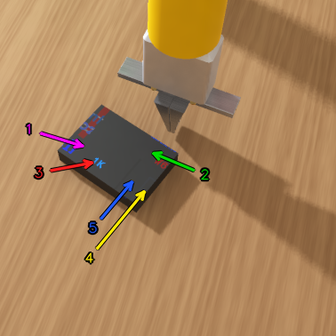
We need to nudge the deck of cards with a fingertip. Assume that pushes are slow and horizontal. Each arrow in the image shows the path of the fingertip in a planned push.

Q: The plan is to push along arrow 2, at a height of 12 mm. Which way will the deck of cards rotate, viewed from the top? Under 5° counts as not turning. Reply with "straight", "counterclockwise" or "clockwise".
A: counterclockwise
